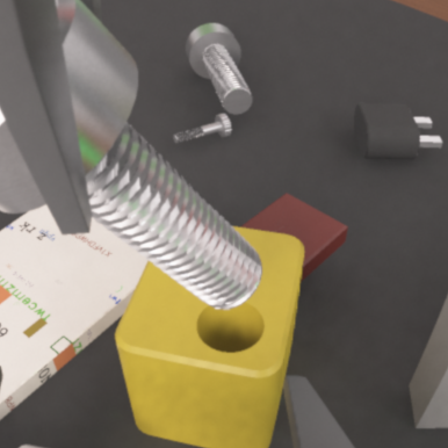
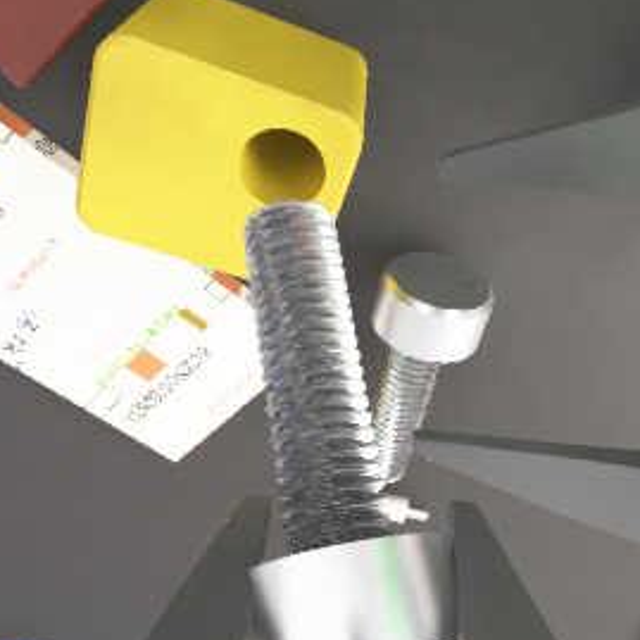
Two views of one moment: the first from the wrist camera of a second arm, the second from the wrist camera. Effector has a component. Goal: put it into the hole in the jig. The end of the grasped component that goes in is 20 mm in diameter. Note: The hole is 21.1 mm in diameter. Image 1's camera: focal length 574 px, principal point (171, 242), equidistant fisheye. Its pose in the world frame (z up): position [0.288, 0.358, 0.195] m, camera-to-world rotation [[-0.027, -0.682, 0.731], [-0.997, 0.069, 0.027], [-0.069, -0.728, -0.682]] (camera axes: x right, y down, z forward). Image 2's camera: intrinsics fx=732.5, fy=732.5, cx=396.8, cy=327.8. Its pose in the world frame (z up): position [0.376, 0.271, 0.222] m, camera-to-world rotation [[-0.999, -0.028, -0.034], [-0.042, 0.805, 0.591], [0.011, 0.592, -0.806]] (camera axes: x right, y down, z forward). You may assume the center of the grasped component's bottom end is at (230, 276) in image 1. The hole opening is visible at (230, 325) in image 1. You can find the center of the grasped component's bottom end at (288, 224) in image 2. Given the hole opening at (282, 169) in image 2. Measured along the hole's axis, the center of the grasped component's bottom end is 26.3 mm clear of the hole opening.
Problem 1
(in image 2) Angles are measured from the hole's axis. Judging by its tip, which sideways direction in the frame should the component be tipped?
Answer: Right
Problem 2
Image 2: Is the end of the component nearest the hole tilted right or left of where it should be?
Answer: left
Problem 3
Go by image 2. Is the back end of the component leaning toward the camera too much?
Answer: No
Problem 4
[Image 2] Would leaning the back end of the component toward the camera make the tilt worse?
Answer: No
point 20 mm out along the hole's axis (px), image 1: (230, 281)
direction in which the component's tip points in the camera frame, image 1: [0.54, 0.44, 0.72]
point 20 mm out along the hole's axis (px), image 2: (271, 207)
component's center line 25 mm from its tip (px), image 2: (305, 328)
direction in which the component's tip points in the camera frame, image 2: [-0.20, -0.90, 0.39]
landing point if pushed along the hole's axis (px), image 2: (299, 172)
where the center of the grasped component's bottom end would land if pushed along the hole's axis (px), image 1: (230, 336)
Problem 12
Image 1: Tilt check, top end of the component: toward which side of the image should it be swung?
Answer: Right
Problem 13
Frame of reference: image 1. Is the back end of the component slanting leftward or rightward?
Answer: It slants leftward.
